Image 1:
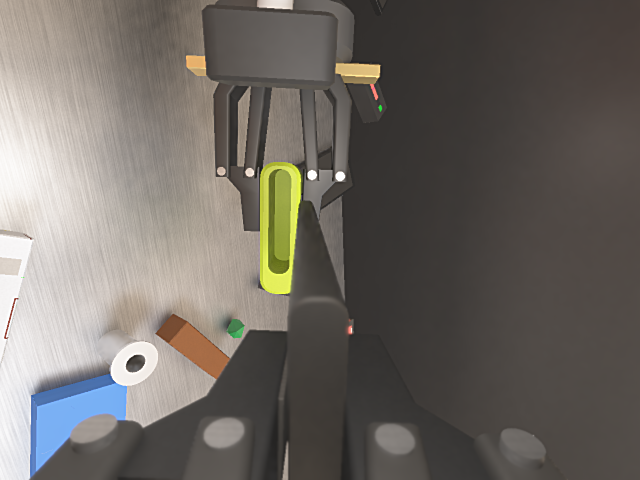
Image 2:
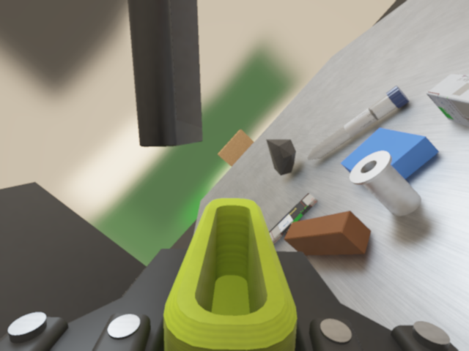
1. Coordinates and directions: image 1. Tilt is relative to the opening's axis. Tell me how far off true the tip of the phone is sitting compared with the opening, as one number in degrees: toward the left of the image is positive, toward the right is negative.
2°
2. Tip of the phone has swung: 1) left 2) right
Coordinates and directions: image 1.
1
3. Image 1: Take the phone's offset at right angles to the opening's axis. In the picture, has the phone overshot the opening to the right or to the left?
It has overshot to the right.
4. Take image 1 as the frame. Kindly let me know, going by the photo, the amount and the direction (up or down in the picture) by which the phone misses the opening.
Down, 12 mm
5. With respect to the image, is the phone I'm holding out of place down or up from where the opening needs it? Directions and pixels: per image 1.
down
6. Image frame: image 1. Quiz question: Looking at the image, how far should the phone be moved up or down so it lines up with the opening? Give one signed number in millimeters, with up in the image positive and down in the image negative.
+12 mm
